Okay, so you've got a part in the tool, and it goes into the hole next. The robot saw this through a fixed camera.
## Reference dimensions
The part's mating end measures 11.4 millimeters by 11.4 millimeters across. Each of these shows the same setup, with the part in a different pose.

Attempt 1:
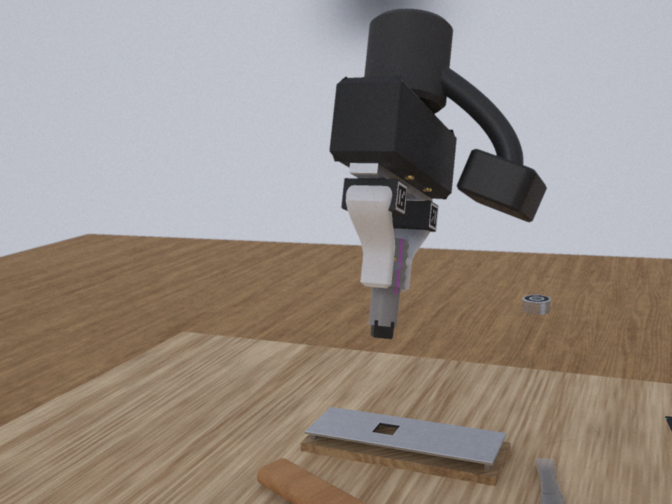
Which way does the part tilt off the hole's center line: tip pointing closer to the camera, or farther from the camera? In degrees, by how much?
17 deg closer
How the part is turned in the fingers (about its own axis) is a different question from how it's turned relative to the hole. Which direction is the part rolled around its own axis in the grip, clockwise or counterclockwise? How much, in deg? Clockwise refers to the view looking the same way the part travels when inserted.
29 deg counterclockwise
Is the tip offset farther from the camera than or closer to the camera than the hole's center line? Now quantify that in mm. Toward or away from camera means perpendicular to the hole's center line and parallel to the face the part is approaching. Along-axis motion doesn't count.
1.3 mm closer
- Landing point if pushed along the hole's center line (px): (384, 429)
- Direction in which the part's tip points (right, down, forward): [-0.10, 0.99, -0.08]

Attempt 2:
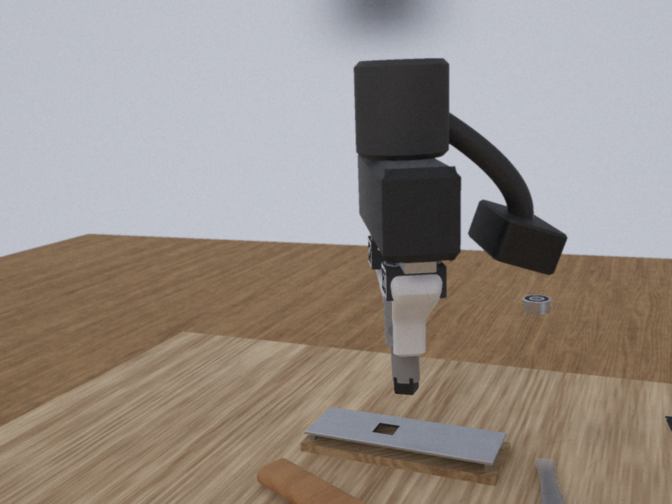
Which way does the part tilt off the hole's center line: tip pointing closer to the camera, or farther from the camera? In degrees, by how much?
4 deg closer
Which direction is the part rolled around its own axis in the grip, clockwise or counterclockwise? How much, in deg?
26 deg clockwise
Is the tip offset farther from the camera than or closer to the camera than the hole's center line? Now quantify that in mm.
4.6 mm closer
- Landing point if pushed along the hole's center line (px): (408, 432)
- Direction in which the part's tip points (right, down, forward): [0.07, 0.99, 0.14]

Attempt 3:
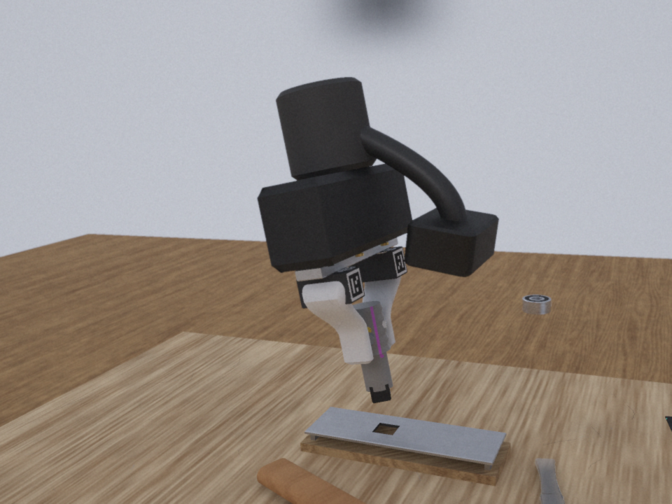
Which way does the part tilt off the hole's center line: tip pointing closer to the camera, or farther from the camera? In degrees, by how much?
6 deg closer
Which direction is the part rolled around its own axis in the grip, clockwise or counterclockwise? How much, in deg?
26 deg counterclockwise
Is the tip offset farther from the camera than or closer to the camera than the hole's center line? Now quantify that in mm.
3.6 mm farther
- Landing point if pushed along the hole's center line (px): (382, 426)
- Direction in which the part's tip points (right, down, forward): [0.20, 0.98, 0.10]

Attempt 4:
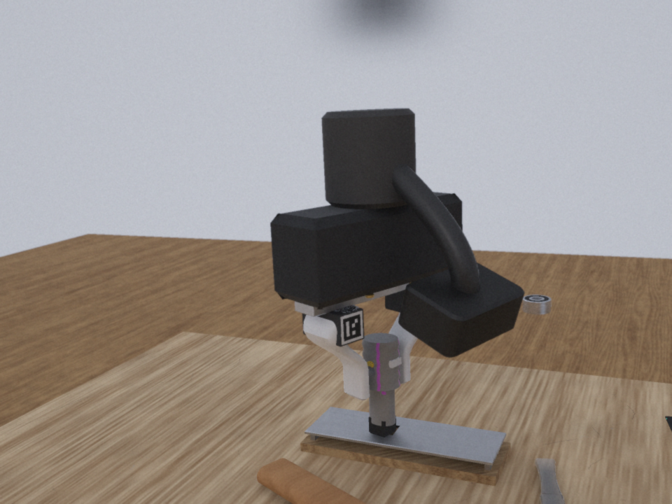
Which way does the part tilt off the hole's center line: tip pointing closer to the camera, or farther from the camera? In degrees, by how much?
2 deg closer
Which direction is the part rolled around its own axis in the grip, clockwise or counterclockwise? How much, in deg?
9 deg counterclockwise
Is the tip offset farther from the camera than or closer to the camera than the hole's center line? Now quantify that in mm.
5.2 mm closer
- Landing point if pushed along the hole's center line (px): (382, 432)
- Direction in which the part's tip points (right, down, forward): [0.03, 0.98, 0.18]

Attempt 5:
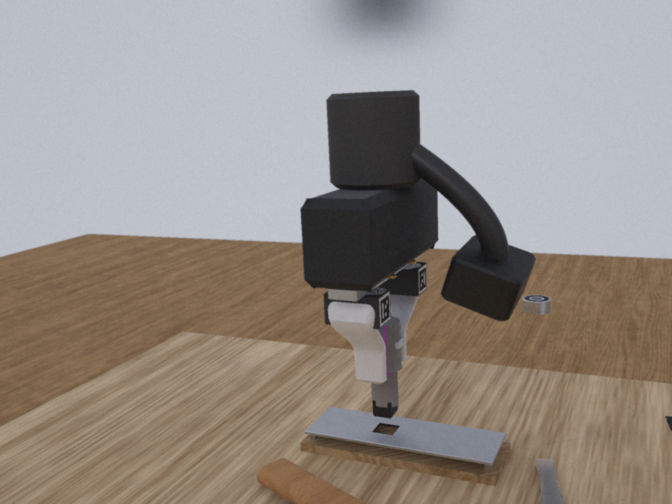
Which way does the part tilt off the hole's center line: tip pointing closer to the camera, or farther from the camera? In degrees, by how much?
0 deg
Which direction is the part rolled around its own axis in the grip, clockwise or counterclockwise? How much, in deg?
0 deg
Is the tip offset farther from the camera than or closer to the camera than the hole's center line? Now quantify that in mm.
0.0 mm
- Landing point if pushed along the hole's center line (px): (386, 428)
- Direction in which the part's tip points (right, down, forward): [0.05, 0.98, 0.21]

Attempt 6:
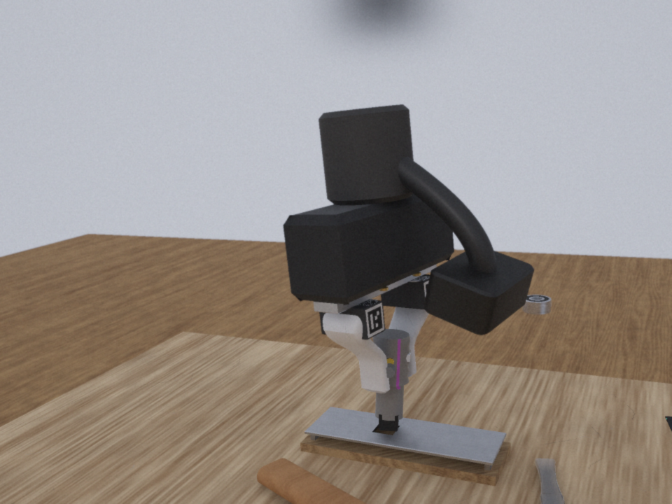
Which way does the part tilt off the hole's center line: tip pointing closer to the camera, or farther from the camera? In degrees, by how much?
1 deg closer
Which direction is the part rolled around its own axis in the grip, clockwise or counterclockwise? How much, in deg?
30 deg counterclockwise
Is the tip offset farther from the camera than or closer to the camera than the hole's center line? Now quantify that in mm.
0.8 mm closer
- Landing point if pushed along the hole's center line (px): (388, 429)
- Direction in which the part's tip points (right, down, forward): [-0.02, 0.98, 0.20]

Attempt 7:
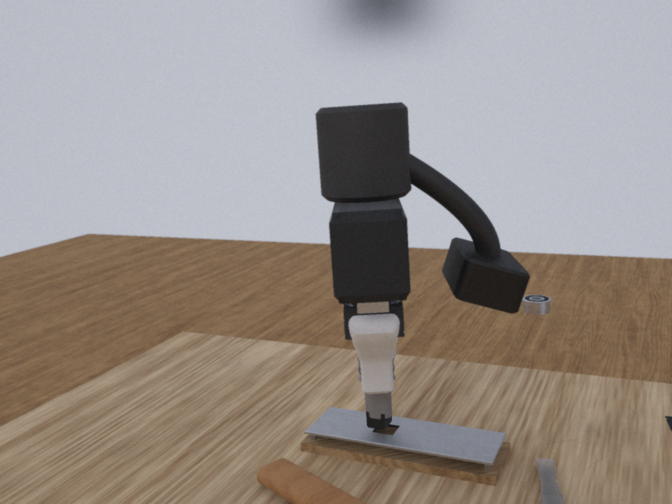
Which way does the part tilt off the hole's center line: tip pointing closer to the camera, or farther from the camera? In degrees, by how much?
0 deg
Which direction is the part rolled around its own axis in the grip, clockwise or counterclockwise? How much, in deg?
24 deg clockwise
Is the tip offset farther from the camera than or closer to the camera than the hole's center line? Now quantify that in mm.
1.3 mm closer
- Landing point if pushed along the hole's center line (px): (379, 429)
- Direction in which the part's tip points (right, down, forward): [0.07, 0.98, 0.20]

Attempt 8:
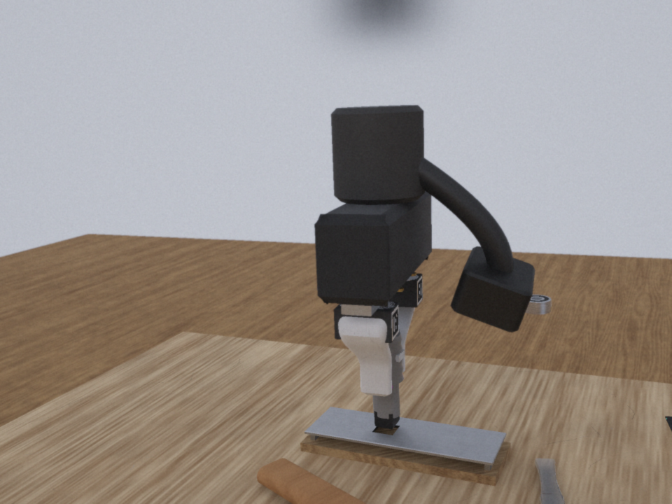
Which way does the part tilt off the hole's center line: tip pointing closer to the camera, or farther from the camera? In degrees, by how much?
2 deg farther
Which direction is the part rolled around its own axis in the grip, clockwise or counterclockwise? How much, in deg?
8 deg clockwise
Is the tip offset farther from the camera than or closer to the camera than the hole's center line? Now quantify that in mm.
2.2 mm farther
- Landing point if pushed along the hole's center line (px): (387, 427)
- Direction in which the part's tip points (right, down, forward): [0.06, 0.97, 0.25]
